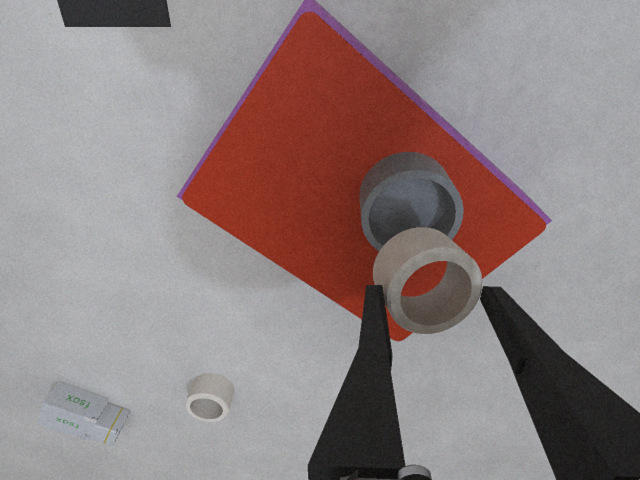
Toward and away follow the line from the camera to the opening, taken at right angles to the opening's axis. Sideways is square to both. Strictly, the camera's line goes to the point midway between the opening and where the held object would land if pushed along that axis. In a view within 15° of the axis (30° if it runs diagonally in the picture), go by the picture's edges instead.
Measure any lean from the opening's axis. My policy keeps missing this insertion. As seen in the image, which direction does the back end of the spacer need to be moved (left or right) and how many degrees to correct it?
Left, 13 degrees
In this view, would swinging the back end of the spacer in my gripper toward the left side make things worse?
No
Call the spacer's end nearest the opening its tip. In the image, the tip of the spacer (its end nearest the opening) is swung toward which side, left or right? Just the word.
left
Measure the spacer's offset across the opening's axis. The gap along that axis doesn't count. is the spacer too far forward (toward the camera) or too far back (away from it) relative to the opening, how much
too far back, 9.1 mm
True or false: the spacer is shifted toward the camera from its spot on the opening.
False
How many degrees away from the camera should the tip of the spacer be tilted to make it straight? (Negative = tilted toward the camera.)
-4°
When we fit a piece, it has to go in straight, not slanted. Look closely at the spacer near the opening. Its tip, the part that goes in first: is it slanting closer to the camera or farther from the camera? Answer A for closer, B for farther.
B
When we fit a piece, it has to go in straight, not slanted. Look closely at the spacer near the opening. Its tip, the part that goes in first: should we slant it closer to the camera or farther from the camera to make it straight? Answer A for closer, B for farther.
A
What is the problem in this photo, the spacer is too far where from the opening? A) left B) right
A
